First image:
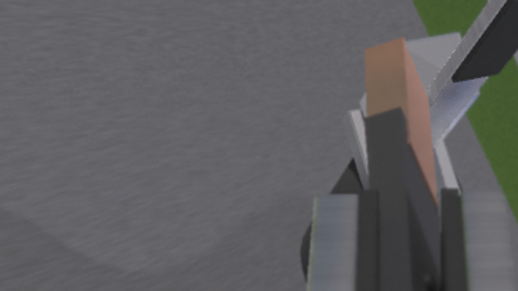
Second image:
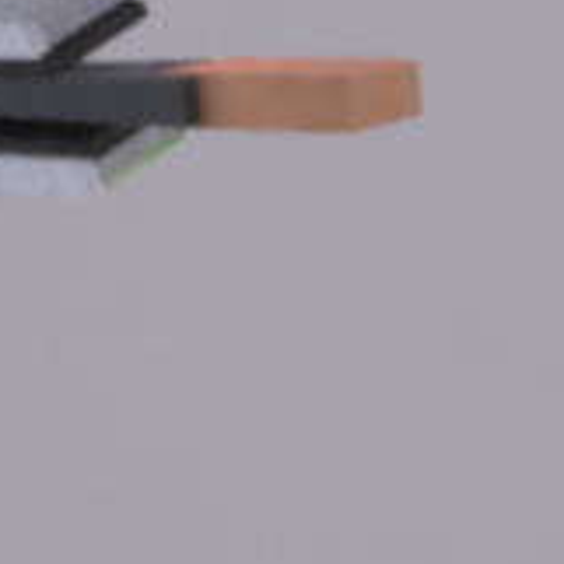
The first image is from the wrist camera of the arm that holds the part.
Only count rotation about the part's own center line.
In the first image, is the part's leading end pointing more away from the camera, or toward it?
Away

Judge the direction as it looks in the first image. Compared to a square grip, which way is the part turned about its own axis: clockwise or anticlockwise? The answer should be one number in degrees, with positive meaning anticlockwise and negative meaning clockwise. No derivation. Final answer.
+18
